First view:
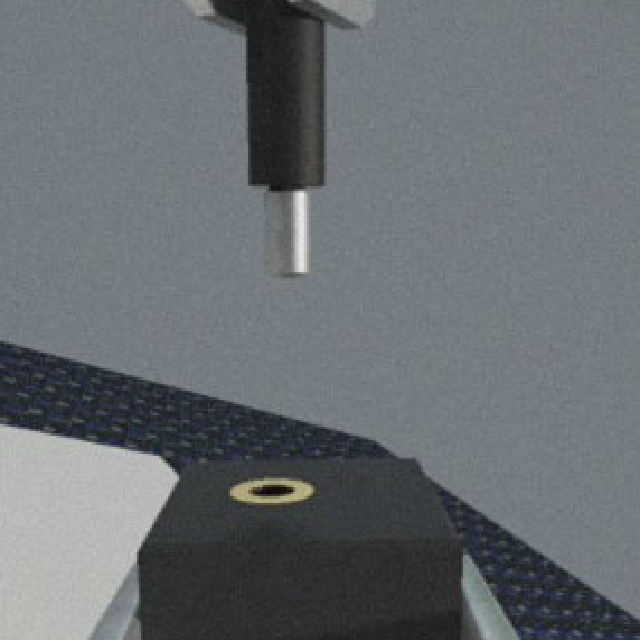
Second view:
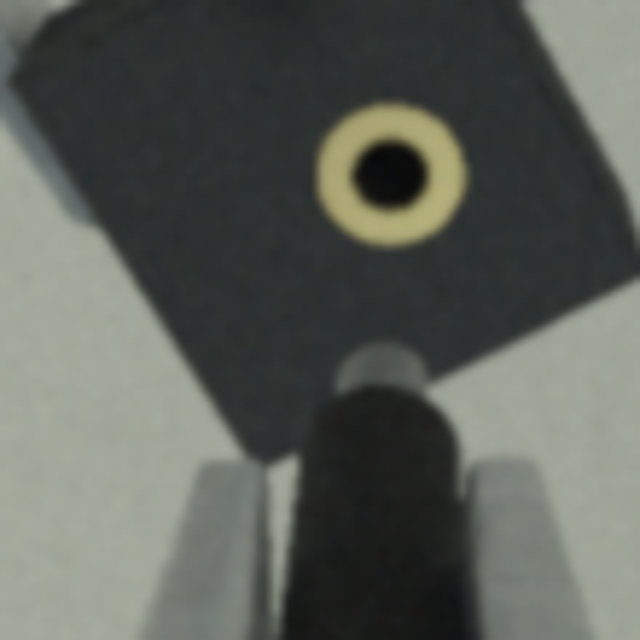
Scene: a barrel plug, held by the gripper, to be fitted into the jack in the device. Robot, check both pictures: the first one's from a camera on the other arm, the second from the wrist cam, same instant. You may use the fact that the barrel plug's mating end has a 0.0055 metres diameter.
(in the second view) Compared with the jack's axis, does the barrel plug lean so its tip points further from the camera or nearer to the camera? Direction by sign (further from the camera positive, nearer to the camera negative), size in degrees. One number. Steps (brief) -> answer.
Tip at (384, 379)
30 mm back along its center line: (372, 632)
If it were straight, that would be at (383, 638)
The difference has a component of 5.2 px nearer to the camera
At about 18.33 px/mm, that's 5.2 / 18.33 = 0.3 mm
Its tail end leans asin(0.3 / 30) = 1° that way, so its tip points further from the camera
Answer: 1
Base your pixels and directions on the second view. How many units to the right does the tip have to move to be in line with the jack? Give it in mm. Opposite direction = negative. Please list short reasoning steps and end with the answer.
Tip at (384, 379), jack at (390, 175)
Gap along the axis ≈ 26.2 mm
Pushed straight in, it lands at (384, 230)
Its miss has a component of 6.6 px to the left
Scale that way ≈ 13.83 px/mm
Offset = 6.6 / 13.83 = 0.5 mm
Answer: 0.5
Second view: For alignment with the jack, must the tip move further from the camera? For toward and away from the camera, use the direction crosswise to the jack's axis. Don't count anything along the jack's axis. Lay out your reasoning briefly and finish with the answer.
The second view: tip at (384, 379), jack at (390, 175)
The first view: tip at (287, 278), jack at (271, 491)
Let g be the gap along the axis, d the offset away from the second view's camera, and s the offset to the right in the second view
s ≈ -0.5 mm
In the second view it looks 12.5 mm out along the axis: 0.32 g + 0.95 d = 12.5
In the first view it looks 26.1 mm out along the axis: 0.96 g + 0.24 d + 0.15 s = 26.1
Solving: g = 26.2 mm, d = 4.3 mm
Answer: no
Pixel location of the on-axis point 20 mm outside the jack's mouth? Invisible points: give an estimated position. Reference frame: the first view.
(267, 331)
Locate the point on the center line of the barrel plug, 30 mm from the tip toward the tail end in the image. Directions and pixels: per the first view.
(285, 16)
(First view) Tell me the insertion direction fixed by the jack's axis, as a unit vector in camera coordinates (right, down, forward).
[0.01, 0.98, 0.19]
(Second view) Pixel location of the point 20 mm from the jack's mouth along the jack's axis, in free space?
(391, 277)
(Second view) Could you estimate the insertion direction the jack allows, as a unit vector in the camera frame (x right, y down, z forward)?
[-0.03, -0.31, 0.95]
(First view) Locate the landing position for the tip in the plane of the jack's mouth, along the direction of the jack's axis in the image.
(292, 482)
